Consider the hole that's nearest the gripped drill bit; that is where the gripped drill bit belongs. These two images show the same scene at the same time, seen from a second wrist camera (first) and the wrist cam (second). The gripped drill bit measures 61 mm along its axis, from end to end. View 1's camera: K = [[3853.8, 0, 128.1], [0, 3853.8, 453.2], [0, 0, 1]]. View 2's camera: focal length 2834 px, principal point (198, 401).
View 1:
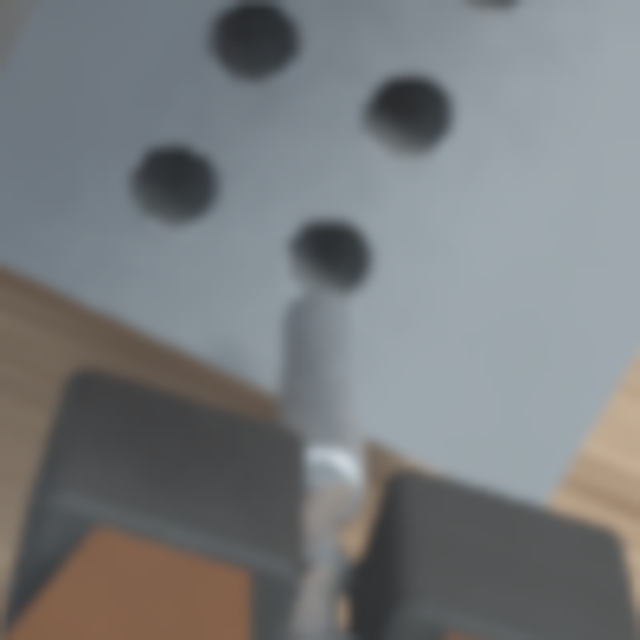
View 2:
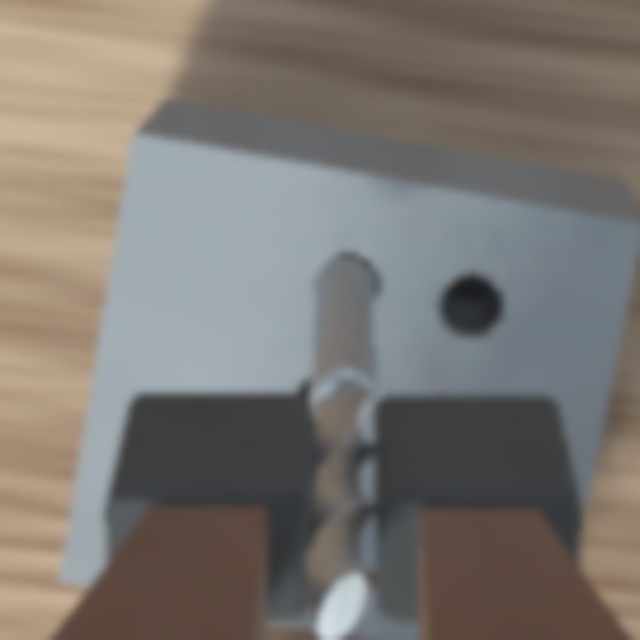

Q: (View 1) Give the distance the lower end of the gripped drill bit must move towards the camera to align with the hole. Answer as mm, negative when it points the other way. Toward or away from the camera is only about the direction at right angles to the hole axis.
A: 1

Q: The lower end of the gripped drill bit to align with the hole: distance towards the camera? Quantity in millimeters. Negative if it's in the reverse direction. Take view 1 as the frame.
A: 1

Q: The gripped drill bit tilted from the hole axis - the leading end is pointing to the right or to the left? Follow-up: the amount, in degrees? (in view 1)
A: 0°

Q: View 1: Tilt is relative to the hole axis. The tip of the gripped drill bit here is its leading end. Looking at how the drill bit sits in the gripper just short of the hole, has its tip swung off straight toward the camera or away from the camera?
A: Its tip has swung 6° away from the camera.

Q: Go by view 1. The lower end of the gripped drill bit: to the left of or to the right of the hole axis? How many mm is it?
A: 0 mm
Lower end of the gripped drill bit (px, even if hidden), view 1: (321, 325)
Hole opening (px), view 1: (327, 261)
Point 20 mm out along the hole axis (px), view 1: (329, 413)
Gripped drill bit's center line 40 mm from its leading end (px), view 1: (318, 590)
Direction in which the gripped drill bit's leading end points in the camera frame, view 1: [0.05, -0.31, 0.95]
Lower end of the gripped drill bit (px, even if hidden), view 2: (344, 282)
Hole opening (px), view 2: (347, 283)
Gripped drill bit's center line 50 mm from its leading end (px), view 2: (342, 532)
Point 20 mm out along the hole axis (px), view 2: (335, 335)
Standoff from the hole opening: 6 mm
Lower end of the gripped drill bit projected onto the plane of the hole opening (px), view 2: (347, 267)
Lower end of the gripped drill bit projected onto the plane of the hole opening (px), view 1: (320, 280)

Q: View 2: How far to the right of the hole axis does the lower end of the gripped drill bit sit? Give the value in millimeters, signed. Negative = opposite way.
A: 0

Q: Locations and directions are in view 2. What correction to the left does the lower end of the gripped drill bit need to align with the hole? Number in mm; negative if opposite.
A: 0

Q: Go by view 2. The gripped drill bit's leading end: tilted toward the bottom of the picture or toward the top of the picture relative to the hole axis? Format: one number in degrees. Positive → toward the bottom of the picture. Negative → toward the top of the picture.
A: -6

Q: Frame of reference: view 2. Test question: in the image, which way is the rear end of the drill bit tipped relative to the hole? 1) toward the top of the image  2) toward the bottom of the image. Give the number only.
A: 2
